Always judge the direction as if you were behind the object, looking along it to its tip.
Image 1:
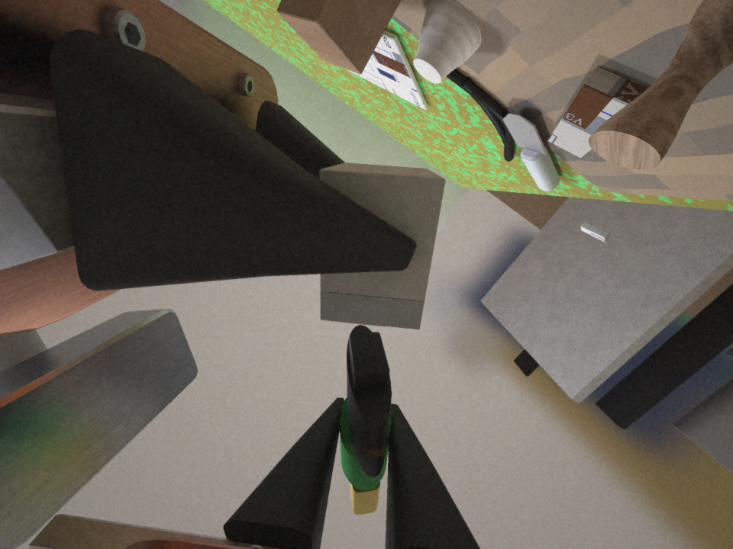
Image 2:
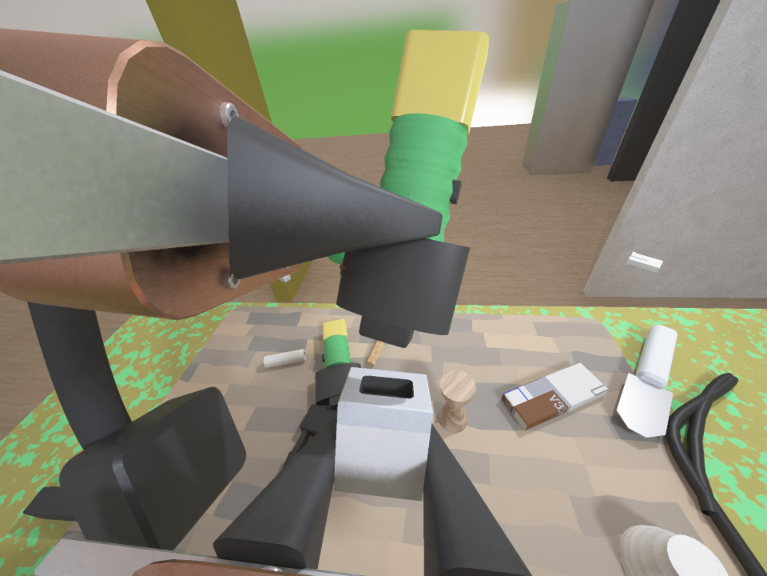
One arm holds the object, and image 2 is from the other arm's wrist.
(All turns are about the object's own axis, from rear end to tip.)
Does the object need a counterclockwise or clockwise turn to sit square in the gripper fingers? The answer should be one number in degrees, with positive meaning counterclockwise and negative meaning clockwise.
14

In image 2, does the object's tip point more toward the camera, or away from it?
Away

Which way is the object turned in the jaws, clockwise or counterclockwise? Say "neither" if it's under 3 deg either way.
Clockwise
